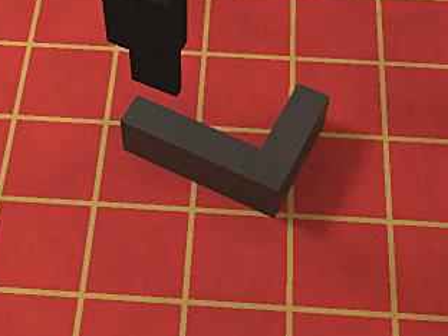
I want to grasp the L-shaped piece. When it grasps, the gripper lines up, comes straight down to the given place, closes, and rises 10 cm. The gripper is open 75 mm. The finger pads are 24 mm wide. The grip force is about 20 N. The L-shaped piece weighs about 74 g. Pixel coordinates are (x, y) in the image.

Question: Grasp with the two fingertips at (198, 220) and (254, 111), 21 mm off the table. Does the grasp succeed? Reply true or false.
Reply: true
